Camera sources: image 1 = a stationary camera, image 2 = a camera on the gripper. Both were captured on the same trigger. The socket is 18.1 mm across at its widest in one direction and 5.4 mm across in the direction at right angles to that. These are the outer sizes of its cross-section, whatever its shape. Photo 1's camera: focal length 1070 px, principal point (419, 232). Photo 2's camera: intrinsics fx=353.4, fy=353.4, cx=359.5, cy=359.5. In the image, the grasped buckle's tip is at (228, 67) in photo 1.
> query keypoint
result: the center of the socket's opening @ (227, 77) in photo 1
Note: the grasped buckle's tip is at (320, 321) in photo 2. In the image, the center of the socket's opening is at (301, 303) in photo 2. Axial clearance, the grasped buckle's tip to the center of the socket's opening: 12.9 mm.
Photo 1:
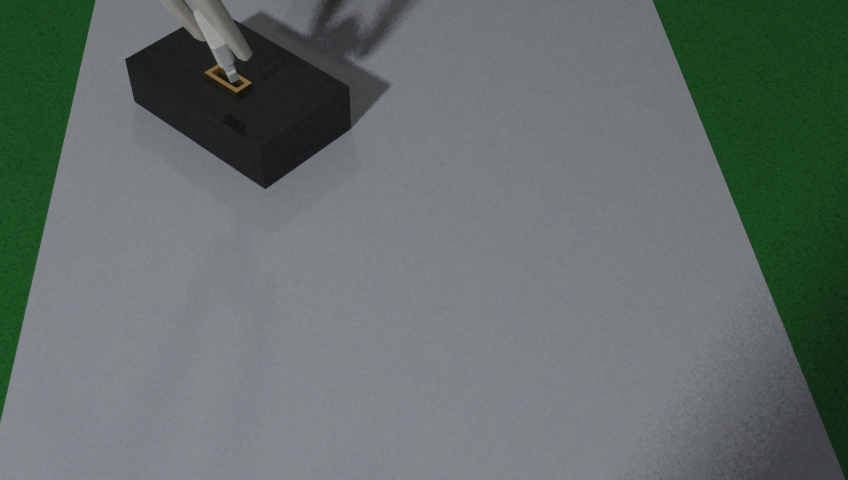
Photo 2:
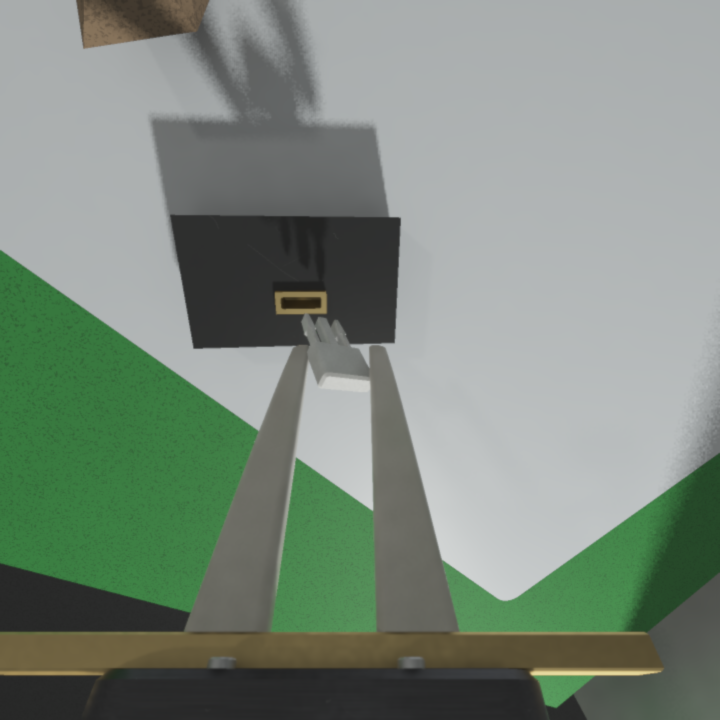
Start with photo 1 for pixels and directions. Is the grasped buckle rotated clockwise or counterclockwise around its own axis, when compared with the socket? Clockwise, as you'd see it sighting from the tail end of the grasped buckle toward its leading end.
clockwise
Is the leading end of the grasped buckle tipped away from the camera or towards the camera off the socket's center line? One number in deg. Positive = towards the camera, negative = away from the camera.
-24
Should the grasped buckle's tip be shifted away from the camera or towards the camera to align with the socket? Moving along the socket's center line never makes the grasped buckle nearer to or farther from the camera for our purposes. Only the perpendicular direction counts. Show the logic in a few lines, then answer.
Photo 1: leading end at (228, 67), socket at (227, 77)
Photo 2: leading end at (320, 321), socket at (301, 303)
Let g be the gap along the axis, d the offset away from photo 1's camera, and s the offset to the right in photo 1
s ≈ 0.9 mm
In photo 1 it looks 4.4 mm out along the axis: 0.79 g + 0.61 d = 4.4
In photo 2 it looks 9.1 mm across the axis (right is positive): -0.92 d + 0.4 s = 9.1
Solving: g = 12.9 mm, d = -9.5 mm
Answer: away
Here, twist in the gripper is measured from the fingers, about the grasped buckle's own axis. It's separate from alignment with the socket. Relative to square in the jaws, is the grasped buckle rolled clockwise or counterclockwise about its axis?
clockwise
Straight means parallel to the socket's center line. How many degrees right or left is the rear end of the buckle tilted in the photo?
8° left.
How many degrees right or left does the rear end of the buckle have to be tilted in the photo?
8° right.
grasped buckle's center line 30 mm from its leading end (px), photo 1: (213, 35)
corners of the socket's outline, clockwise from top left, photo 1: (210, 72), (219, 67), (245, 82), (236, 88)
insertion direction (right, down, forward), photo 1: [-0.01, 0.69, 0.72]
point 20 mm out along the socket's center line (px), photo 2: (299, 314)
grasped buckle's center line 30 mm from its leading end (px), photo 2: (341, 369)
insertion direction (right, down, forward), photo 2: [-0.11, -0.37, 0.92]
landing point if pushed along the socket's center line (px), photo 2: (319, 313)
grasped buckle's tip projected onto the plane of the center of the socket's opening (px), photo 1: (231, 89)
